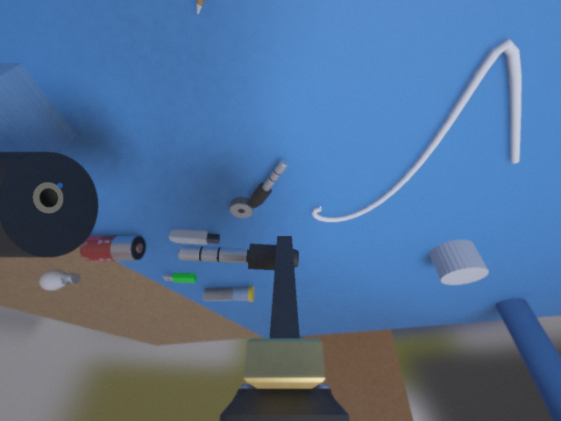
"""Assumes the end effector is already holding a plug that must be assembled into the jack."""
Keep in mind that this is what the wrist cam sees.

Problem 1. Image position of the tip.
(179, 252)

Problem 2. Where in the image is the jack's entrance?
(49, 197)

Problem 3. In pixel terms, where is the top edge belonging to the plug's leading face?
(180, 247)

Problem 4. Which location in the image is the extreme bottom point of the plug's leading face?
(179, 257)

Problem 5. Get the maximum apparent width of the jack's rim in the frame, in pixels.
20 px

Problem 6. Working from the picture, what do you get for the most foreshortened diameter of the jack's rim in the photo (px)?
19 px

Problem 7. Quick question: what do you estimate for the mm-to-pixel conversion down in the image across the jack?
2.7

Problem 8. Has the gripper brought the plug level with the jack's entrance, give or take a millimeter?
No

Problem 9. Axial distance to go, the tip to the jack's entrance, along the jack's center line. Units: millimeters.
41.0 mm

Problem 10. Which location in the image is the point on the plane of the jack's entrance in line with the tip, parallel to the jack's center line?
(85, 252)

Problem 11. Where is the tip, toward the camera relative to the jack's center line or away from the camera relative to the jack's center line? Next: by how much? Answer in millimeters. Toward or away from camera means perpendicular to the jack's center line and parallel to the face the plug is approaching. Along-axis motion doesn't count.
Away, 18.2 mm

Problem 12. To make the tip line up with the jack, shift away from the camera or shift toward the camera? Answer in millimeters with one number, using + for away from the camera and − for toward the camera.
-18.2

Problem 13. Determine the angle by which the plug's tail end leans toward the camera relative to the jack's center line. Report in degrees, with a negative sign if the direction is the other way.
-5

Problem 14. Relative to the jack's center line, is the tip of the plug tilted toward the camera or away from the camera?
Toward

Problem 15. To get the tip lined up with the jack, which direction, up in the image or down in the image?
Up

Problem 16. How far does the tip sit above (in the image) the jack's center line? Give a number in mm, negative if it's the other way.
-21.5

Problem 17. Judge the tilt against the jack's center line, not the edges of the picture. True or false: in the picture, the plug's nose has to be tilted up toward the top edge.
False

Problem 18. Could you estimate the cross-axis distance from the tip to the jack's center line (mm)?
28.2 mm
